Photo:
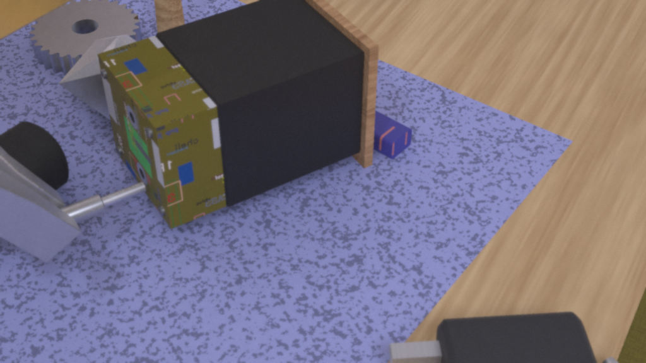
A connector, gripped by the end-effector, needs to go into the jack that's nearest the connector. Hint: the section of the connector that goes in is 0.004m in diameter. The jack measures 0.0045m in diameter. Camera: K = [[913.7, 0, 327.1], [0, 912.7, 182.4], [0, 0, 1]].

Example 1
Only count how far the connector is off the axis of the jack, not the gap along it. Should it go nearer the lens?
No
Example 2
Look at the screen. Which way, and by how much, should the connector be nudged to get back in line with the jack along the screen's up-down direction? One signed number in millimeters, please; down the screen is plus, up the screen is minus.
-4.9 mm
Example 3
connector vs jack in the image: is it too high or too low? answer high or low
low
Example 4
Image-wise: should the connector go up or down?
Up
